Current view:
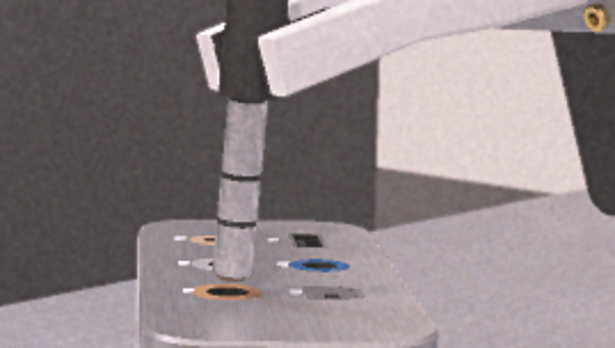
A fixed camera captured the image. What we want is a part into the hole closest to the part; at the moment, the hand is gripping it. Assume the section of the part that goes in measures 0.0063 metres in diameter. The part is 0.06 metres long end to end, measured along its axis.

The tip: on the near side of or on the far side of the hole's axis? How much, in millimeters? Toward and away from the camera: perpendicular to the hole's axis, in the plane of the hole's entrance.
near side, 1.7 mm
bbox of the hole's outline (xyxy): [205, 287, 248, 296]

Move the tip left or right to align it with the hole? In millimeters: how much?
left, 0.6 mm
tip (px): x=231, y=278

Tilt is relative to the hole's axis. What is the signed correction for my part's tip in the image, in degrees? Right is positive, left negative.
3.8°

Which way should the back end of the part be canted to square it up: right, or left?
It should be canted left.
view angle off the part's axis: 75.0 degrees

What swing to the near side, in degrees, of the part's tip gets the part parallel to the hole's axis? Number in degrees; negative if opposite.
3.0
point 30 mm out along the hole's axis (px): x=232, y=107
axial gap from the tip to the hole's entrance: 2.7 mm
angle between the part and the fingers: 71.6 degrees
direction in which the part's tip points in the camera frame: [-0.10, 0.99, 0.08]
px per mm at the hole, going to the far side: 1.4
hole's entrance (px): x=227, y=292
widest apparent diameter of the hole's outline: 43 px
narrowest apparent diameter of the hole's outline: 9 px
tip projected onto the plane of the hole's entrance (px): x=230, y=294
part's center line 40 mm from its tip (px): x=254, y=33
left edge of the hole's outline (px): x=205, y=291
